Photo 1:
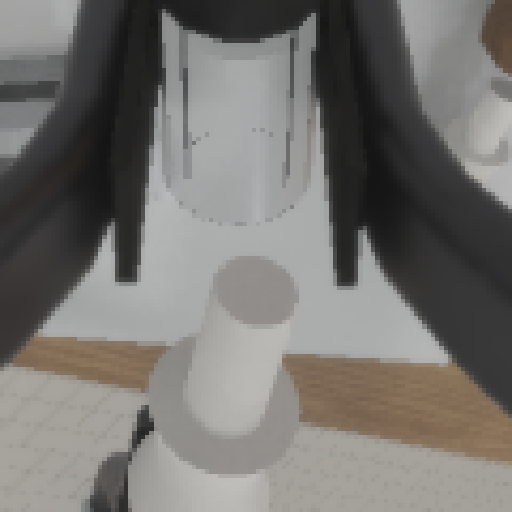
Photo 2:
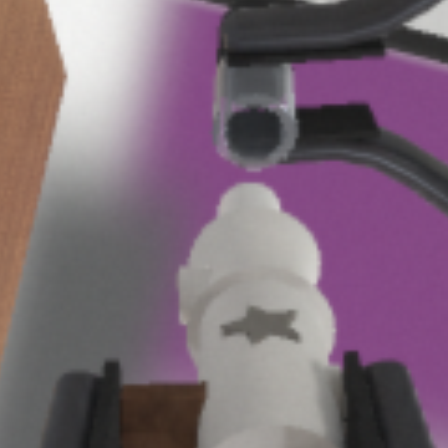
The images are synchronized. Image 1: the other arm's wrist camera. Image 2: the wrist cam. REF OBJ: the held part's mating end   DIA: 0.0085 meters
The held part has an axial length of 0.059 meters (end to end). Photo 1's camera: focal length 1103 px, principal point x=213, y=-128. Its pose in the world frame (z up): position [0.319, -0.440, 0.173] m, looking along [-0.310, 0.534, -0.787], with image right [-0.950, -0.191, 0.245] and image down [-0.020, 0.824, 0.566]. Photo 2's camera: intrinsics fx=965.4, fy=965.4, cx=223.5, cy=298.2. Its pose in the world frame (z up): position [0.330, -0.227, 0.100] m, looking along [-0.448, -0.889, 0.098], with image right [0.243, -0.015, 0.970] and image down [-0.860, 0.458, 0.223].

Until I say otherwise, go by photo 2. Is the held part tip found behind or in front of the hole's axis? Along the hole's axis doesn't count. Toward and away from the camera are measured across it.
Behind

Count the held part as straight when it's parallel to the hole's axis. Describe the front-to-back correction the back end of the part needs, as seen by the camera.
Leaning away from the camera

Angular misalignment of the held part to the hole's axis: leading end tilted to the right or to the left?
Left

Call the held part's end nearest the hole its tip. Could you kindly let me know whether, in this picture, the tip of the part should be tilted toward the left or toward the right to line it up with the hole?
The tip should be tilted toward the right.
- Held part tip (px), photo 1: x=256, y=290
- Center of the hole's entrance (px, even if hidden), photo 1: x=237, y=167
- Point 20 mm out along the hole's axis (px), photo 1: x=236, y=309
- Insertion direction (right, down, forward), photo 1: [-0.01, -0.83, -0.55]
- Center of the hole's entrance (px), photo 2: x=254, y=134
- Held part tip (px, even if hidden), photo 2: x=249, y=210
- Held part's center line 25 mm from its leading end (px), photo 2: x=257, y=295
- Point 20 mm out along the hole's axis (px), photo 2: x=254, y=206
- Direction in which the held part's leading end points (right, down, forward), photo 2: [-0.01, -0.48, 0.88]
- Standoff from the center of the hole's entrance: 17.9 mm
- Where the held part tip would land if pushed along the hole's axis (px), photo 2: x=249, y=145
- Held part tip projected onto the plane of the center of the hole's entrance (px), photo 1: x=259, y=161

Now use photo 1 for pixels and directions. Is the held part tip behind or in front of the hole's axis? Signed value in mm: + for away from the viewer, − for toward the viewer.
0.7
